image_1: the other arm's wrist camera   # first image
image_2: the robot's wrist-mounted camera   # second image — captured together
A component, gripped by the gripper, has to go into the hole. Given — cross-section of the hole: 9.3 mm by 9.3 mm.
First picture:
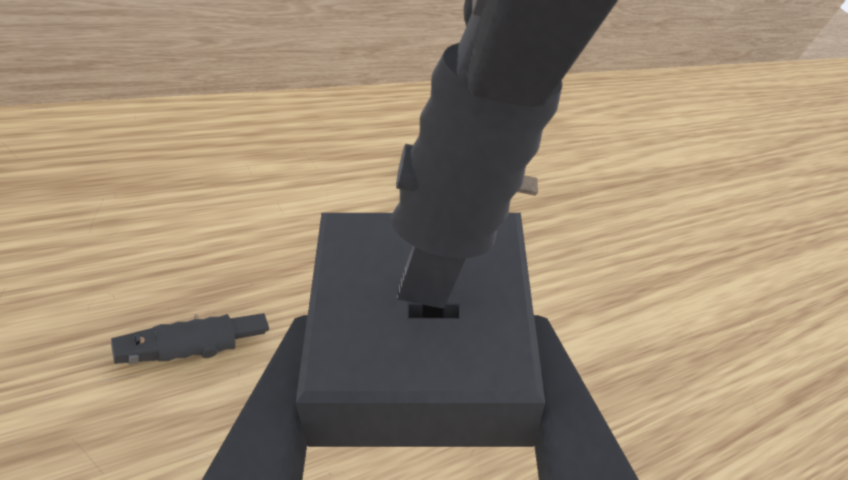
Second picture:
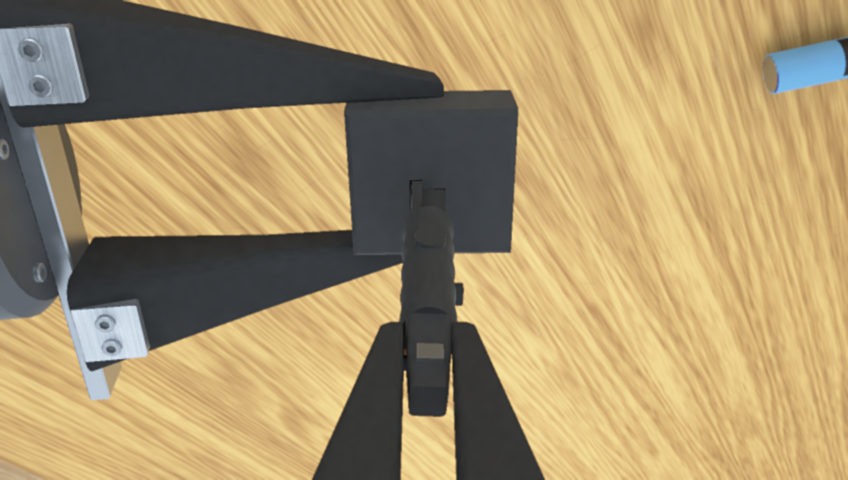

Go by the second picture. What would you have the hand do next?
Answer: Tilt the component's tail end 12.9° toward the viewer, pivoting on its tip. Twist it 3.7° anticlockwise, as seen from its tail end. Move the component 2.1 mm away from the viewer. Then slide it straight in.
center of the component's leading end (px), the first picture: (422, 285)
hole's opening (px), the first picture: (433, 297)
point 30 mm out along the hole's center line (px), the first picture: (435, 180)
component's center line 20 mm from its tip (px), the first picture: (449, 212)
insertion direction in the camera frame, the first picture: [0.00, 0.66, 0.75]
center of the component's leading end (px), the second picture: (427, 194)
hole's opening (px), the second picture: (427, 196)
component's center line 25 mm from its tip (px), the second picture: (427, 258)
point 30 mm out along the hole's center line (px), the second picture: (429, 250)
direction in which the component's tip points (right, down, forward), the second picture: [0.00, -0.65, 0.76]
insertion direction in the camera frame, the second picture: [-0.01, -0.47, 0.88]
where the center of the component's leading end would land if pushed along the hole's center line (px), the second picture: (427, 188)
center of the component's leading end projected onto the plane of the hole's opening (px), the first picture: (422, 297)
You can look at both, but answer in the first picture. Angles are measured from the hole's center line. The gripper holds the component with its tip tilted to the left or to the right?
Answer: The tip is tilted to the left.
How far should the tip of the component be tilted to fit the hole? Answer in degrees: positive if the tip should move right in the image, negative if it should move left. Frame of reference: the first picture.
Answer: +12.9°
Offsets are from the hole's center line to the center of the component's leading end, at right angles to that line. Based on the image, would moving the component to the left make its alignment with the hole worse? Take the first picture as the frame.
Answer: Yes
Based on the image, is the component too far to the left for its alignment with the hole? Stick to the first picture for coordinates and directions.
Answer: Yes
